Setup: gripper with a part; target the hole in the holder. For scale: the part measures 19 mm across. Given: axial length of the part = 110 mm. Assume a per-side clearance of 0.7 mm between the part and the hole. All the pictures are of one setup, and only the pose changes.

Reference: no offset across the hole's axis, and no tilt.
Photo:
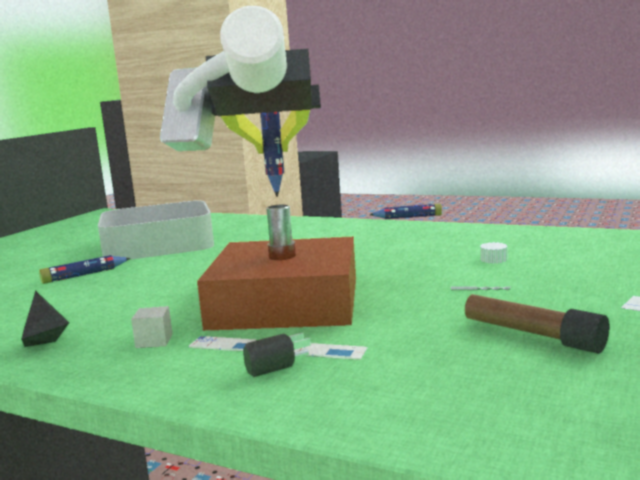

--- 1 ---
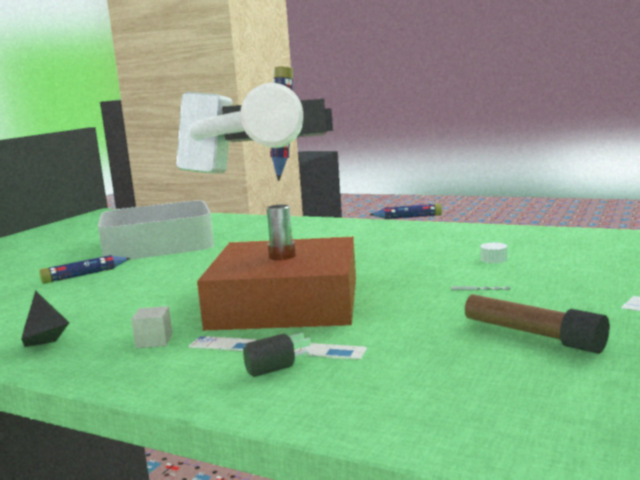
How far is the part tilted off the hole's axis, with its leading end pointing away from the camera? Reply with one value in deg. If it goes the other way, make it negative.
-9
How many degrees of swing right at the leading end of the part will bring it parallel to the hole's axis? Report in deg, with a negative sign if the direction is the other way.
+8

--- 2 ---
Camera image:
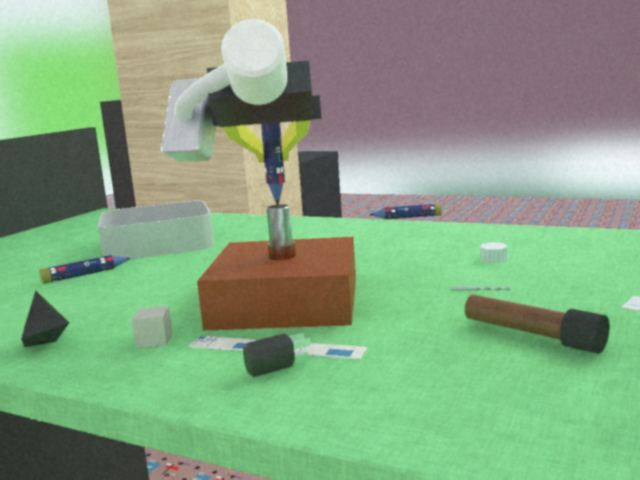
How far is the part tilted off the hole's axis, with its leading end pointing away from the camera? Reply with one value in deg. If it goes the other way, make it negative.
+1
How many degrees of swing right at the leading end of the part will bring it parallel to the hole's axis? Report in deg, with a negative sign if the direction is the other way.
0

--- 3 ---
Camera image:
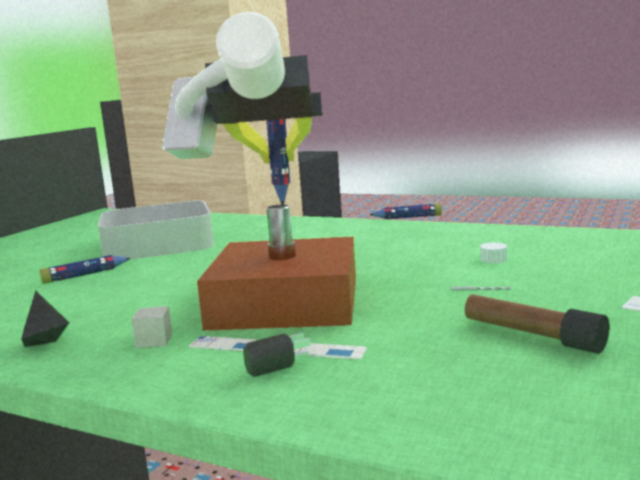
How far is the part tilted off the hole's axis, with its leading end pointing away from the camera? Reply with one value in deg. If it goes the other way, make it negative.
+2
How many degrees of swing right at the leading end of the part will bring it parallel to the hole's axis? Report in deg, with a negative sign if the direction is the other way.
0

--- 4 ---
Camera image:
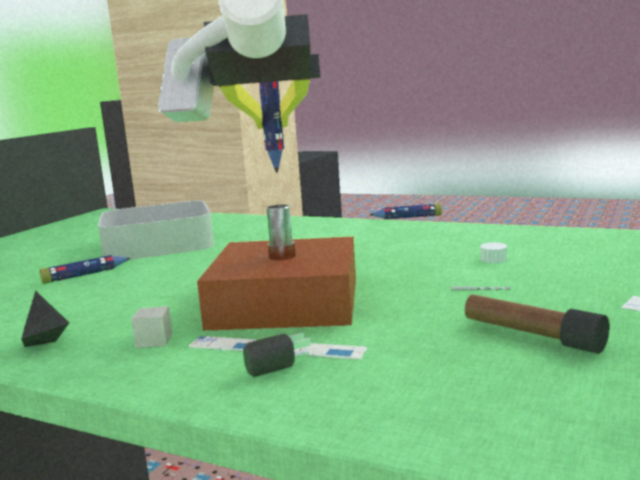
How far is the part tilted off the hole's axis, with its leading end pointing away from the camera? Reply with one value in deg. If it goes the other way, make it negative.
0
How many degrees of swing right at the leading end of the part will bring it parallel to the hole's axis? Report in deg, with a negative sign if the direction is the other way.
0

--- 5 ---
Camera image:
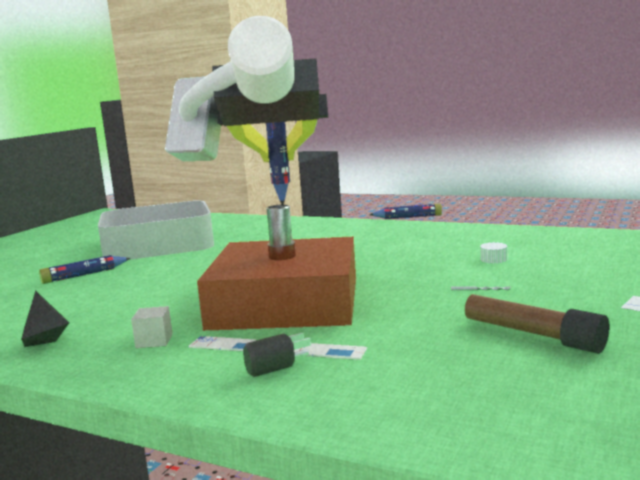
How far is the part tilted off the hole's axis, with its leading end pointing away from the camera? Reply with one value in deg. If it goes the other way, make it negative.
0
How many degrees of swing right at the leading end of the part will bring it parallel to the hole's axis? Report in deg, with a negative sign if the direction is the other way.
0

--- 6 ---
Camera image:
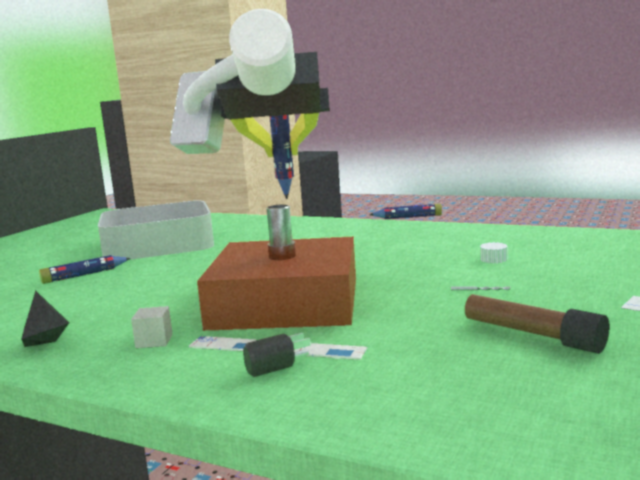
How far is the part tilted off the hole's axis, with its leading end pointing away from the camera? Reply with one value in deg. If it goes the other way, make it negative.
+7
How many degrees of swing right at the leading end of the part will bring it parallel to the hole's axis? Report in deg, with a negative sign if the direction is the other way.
0

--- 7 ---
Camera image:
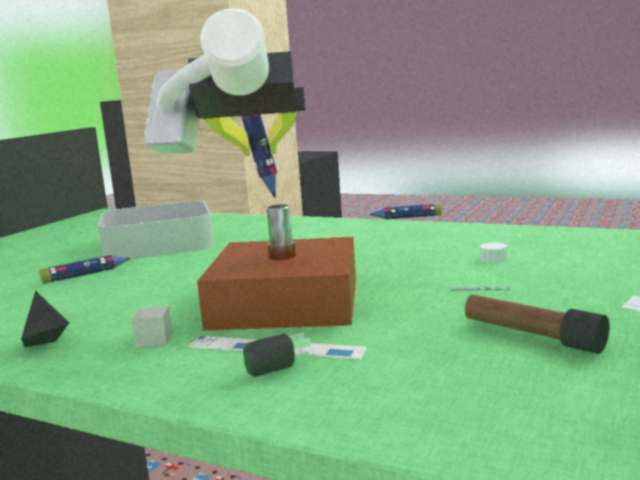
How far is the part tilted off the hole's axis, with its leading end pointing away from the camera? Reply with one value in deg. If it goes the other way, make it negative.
-1
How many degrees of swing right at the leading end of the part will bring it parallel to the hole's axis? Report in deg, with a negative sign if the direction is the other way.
-11
